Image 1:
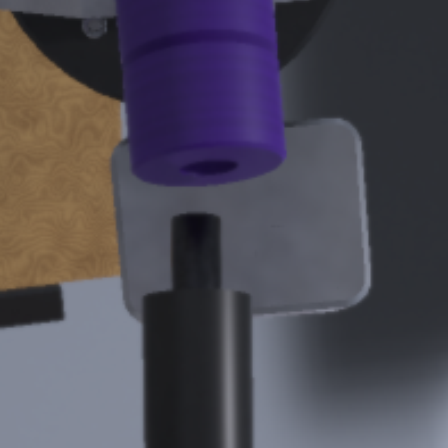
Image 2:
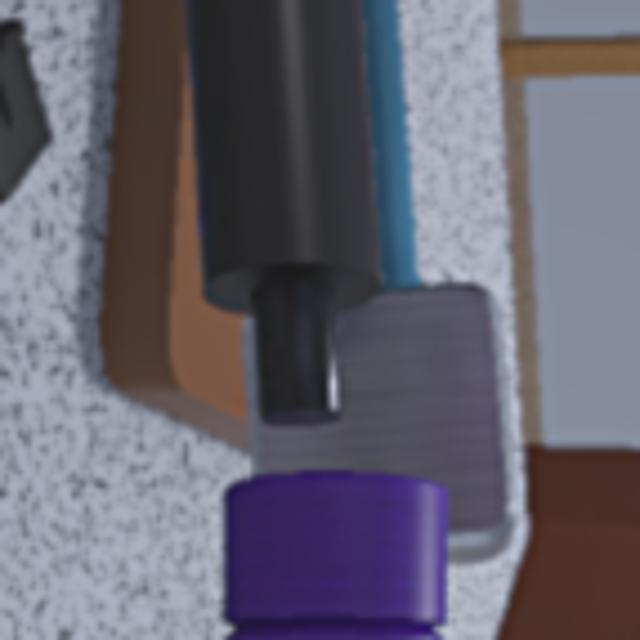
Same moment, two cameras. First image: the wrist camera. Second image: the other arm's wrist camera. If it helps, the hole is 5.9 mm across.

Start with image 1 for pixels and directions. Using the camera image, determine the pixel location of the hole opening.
(208,168)

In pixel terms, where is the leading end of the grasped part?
(195,218)

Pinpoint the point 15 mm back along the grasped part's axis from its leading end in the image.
(197,357)

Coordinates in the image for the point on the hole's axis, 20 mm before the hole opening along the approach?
(226,366)

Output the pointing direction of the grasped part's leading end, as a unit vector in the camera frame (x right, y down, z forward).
[-0.01, -1.00, 0.00]

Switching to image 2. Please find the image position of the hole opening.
(335,487)

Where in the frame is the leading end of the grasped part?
(301,419)

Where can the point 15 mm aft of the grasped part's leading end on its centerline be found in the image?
(286,197)

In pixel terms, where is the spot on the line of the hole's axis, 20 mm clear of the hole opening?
(337,207)

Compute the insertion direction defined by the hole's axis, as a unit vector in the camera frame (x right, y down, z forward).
[0.00, 1.00, -0.07]

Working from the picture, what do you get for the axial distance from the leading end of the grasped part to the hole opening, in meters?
0.0034

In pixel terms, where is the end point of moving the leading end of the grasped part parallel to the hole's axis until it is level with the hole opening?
(300,470)

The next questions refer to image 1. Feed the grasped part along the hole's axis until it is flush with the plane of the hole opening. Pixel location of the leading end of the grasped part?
(193,187)

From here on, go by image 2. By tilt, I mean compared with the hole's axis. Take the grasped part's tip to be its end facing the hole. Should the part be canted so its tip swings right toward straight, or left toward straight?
Left

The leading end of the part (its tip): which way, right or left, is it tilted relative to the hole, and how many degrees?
Right, 4°

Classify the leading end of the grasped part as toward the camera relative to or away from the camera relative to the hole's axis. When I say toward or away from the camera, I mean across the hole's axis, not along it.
toward

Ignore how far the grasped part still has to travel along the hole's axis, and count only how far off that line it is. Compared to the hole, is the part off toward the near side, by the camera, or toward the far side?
Toward the near side, 7.2 mm.

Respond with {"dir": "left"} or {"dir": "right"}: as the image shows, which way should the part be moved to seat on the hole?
{"dir": "right"}

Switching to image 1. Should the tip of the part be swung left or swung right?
It should be swung left.

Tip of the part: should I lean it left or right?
Left.
